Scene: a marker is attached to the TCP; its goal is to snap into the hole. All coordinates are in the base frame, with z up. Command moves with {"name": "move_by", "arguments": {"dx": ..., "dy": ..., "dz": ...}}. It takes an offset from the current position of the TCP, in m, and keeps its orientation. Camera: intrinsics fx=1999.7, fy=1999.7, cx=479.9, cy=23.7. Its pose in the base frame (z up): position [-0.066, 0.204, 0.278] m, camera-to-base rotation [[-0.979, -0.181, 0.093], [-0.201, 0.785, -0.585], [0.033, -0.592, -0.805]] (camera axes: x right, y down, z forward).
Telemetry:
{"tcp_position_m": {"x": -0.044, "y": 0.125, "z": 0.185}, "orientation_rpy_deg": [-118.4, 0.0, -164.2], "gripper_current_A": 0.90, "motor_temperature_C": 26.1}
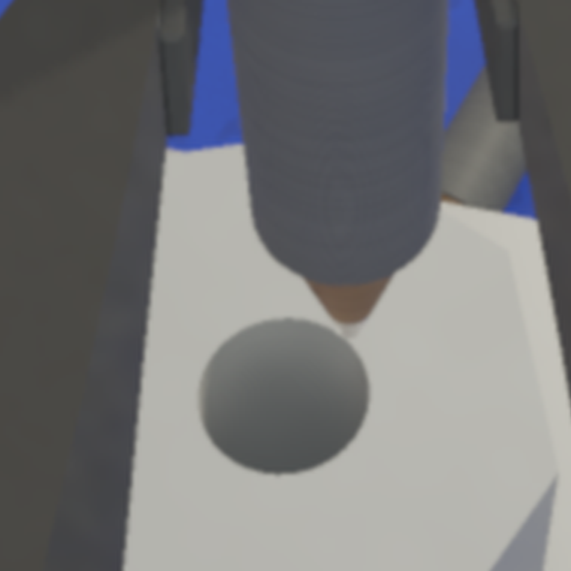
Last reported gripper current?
0.90 A
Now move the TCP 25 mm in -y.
{"name": "move_by", "arguments": {"dx": 0.000, "dy": -0.025, "dz": 0.000}}
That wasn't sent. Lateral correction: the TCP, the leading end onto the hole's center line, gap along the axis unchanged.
{"name": "move_by", "arguments": {"dx": 0.007, "dy": 0.000, "dz": 0.000}}
